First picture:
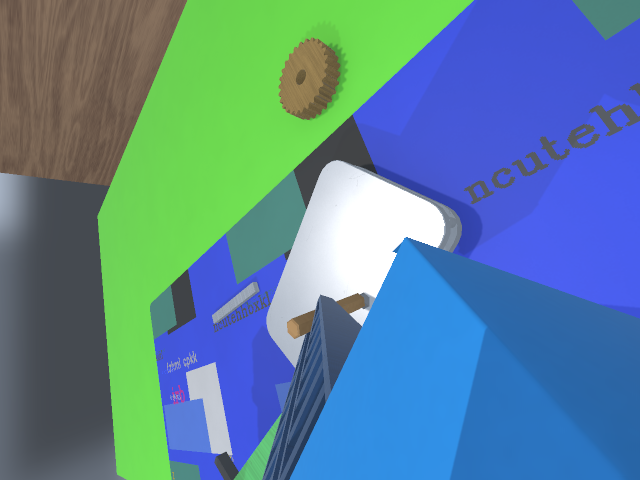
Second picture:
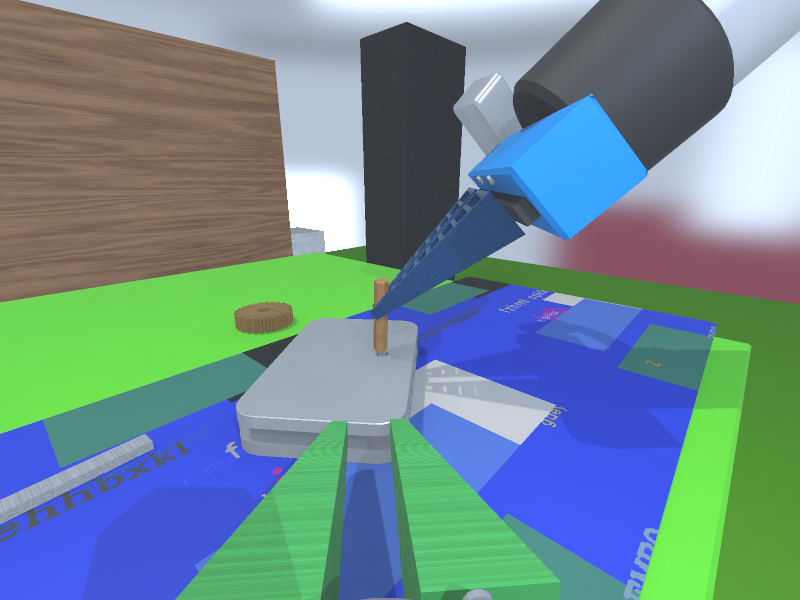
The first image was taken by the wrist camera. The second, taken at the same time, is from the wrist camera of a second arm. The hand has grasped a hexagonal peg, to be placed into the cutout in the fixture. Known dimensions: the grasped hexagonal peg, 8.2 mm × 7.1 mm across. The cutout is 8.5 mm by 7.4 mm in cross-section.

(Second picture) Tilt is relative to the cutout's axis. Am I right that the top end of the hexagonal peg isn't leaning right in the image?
No

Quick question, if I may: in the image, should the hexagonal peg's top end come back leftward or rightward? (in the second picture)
It should come back 2° leftward.

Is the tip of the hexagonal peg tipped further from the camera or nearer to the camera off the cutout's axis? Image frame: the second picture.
Further

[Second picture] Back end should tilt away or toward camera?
away
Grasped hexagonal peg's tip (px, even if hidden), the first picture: [359, 300]
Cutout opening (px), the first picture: [363, 300]
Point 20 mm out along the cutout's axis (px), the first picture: [338, 307]
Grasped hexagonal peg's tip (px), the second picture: [380, 349]
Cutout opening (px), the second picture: [381, 353]
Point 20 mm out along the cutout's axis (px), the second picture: [381, 322]
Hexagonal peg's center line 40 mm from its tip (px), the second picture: [381, 286]
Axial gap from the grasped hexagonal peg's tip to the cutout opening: 2.8 mm
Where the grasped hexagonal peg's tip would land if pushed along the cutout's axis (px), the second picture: [380, 353]
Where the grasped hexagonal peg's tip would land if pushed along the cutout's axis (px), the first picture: [362, 300]
